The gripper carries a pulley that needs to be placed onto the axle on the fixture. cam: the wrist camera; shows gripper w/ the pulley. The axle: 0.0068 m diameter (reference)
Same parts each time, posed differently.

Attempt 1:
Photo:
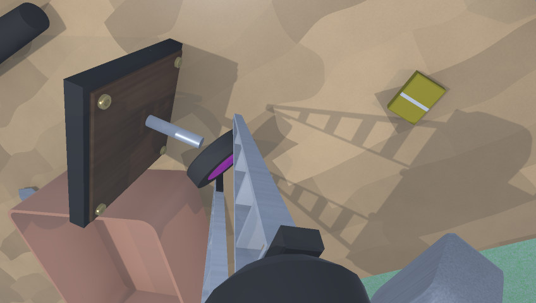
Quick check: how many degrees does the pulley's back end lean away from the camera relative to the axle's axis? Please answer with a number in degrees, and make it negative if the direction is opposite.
-2
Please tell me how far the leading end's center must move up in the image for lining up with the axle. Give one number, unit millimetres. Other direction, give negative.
0.8
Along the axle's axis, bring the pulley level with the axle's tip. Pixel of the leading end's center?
[200, 144]

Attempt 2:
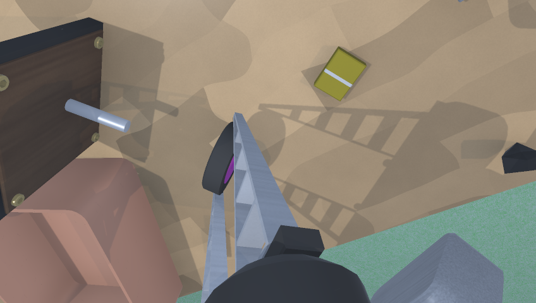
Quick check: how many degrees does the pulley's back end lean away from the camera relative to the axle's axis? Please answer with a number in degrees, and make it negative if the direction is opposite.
-5
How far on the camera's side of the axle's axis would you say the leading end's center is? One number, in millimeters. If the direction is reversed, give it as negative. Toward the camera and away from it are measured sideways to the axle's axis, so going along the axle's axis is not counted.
-1.2
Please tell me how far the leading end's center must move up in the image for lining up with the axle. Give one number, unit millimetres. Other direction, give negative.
-3.3
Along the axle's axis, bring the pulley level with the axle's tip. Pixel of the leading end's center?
[130, 121]

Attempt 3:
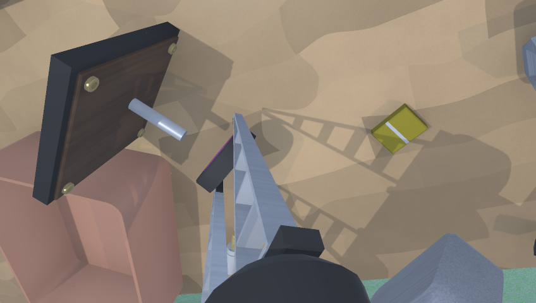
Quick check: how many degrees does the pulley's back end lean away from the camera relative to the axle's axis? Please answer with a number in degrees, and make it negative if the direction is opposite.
5
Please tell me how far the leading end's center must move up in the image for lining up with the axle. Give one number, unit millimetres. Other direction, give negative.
-2.5
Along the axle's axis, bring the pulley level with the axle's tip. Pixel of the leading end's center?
[186, 132]

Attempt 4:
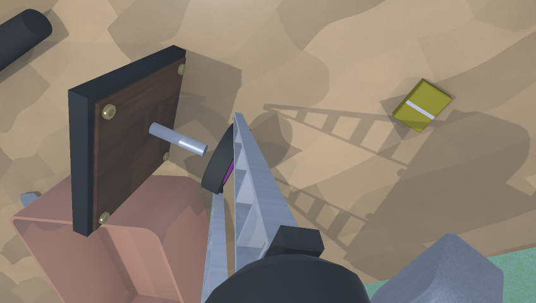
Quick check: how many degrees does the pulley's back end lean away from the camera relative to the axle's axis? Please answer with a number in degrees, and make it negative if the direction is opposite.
3
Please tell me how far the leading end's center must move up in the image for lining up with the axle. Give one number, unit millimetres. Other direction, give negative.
-1.3
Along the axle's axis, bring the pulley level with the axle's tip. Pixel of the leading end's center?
[205, 148]

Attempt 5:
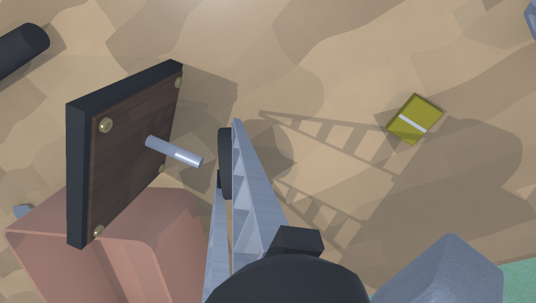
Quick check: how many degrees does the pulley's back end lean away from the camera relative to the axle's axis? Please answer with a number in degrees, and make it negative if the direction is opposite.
4
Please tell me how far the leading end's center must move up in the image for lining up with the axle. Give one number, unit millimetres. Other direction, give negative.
-4.1
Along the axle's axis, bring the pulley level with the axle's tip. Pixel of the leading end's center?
[204, 156]

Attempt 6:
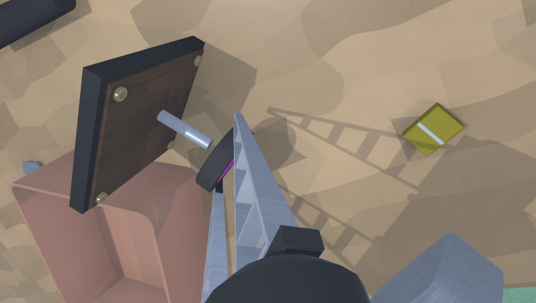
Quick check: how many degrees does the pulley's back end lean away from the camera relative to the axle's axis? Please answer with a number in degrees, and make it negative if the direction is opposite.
3
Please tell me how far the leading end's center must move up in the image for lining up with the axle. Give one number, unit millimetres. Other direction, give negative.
1.4
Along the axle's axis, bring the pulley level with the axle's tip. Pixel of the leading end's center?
[208, 146]

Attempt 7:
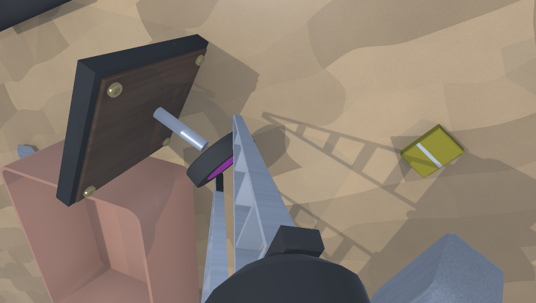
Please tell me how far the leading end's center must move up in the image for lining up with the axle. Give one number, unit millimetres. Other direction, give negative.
-1.7
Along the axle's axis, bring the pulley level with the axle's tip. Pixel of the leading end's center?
[207, 144]

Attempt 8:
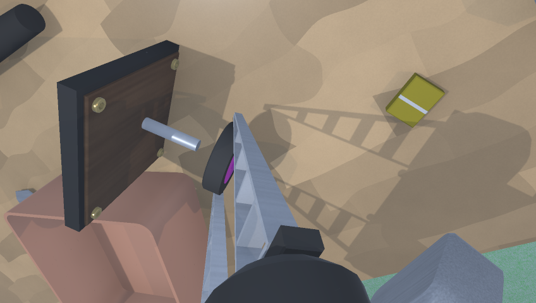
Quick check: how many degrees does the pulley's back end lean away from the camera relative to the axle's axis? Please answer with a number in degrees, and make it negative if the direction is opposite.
0
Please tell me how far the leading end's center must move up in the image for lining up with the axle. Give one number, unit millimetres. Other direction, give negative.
0.0
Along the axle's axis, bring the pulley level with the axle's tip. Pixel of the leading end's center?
[198, 145]
